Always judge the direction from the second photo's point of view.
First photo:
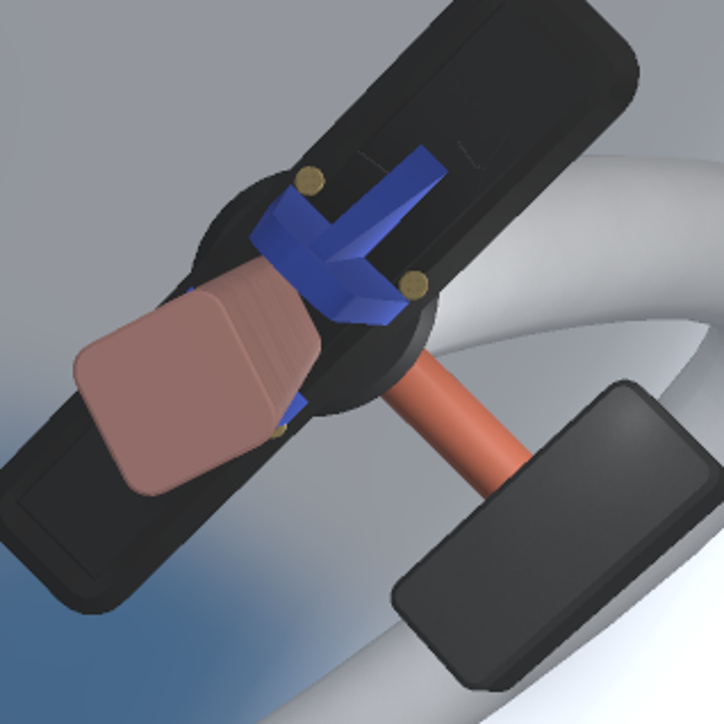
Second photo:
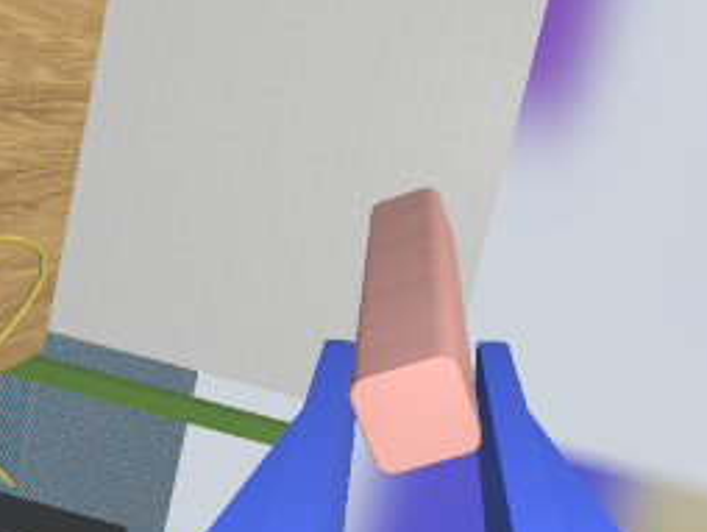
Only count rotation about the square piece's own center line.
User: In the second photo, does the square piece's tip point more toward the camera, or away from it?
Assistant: Away

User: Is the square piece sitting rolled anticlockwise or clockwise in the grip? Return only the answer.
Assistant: Anticlockwise

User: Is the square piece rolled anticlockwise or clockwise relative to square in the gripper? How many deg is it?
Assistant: 18° anticlockwise
